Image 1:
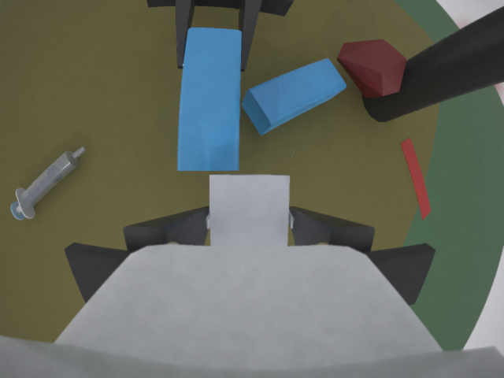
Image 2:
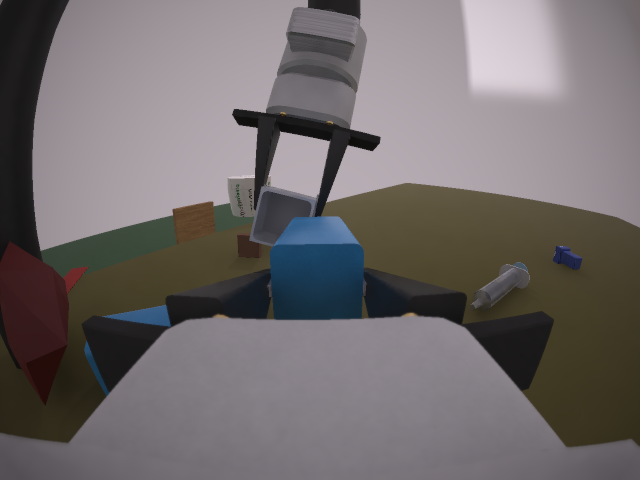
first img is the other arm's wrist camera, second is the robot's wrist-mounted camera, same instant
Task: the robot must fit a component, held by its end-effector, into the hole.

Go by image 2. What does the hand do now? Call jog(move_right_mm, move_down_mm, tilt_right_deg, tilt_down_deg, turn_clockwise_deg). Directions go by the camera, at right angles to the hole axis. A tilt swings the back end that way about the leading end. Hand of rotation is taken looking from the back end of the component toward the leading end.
jog(-23.5, -13.8, 0, 0, 16)
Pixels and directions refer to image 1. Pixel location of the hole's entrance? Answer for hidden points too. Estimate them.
[251, 174]
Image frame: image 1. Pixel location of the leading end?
[207, 170]
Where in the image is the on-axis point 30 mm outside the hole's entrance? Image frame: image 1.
[251, 120]
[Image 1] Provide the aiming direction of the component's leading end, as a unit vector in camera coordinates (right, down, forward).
[-0.01, 1.00, 0.08]
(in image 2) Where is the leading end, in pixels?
[317, 241]
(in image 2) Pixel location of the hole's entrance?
[281, 220]
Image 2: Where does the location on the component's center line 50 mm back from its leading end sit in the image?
[317, 262]
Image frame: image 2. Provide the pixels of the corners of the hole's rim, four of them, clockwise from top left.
[263, 189], [313, 202], [300, 251], [252, 238]
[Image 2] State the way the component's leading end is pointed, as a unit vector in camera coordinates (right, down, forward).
[-0.01, -0.19, 0.98]
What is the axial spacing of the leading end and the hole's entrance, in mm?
2.3 mm
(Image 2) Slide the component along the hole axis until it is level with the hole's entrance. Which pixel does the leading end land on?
[317, 241]
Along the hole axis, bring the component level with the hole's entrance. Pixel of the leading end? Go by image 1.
[207, 174]
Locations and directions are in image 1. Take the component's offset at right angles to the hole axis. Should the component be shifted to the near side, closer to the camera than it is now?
Yes
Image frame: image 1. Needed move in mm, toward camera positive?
11.3 mm
